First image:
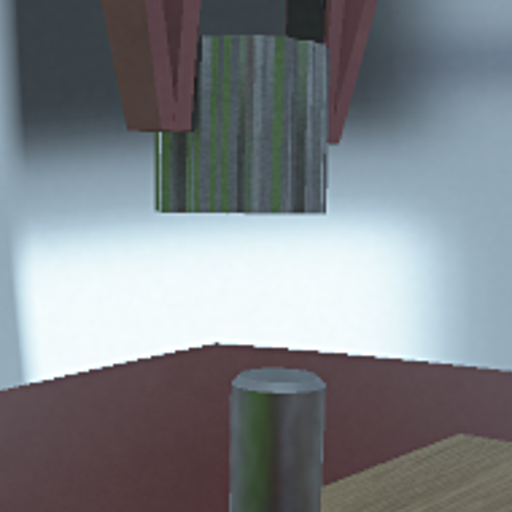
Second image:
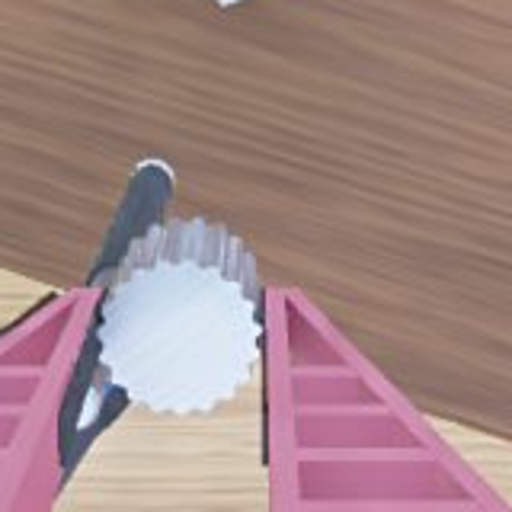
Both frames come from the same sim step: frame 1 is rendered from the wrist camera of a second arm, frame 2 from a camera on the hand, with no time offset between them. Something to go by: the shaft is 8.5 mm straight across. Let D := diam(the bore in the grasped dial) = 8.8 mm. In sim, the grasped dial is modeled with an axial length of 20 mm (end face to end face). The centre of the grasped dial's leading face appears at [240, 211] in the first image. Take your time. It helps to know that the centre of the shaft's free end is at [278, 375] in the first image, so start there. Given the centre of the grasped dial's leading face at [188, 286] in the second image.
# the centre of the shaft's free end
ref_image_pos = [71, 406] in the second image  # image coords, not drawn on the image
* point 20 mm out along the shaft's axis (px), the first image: [285, 150]
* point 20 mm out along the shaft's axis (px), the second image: [49, 467]
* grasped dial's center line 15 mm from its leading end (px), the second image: [181, 324]
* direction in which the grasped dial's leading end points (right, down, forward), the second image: [0.01, -0.19, 0.98]
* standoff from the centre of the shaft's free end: 14.0 mm
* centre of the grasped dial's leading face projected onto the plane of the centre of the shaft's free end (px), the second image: [193, 257]
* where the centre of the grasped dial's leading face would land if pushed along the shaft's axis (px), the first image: [238, 328]

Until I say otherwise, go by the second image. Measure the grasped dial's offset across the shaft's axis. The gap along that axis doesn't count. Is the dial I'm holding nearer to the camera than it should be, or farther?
It's nearer than it should be.

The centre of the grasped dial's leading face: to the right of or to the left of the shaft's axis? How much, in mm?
right, 11.6 mm

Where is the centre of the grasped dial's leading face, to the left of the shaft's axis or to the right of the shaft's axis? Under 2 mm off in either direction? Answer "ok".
right
